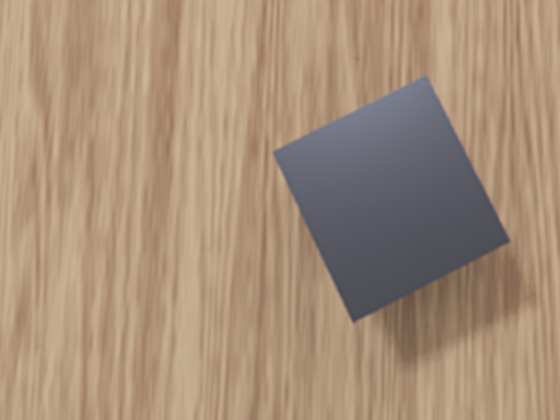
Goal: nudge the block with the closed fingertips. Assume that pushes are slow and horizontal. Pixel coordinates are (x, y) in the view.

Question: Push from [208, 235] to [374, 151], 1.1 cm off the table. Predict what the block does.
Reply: It slides, and turns clockwise by about 30° (seen from above).
